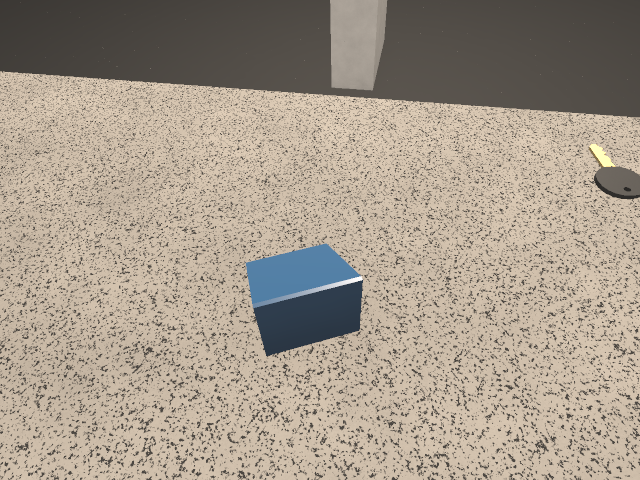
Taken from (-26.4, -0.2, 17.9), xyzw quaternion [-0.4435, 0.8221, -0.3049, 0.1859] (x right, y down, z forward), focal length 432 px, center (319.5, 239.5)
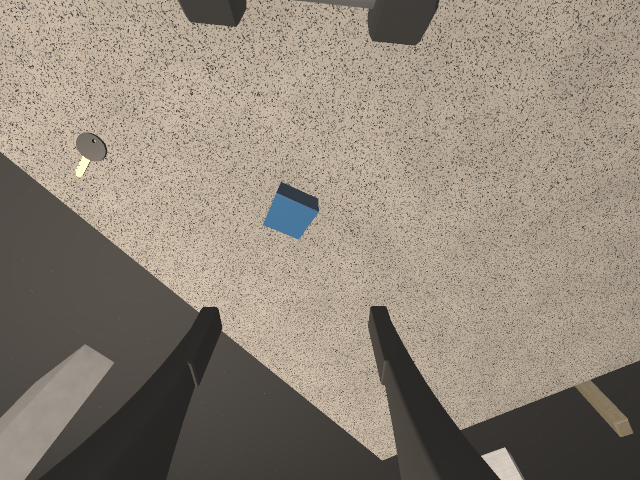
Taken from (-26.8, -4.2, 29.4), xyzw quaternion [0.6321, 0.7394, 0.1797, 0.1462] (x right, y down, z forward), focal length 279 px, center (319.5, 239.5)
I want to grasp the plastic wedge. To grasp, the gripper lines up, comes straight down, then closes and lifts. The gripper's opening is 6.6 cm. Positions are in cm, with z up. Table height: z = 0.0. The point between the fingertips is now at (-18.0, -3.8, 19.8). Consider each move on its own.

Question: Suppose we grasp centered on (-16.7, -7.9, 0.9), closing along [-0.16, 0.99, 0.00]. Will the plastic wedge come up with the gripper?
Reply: No

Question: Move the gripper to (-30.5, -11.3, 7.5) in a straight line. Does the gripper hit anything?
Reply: No.

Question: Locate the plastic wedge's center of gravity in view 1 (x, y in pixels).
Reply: (301, 292)
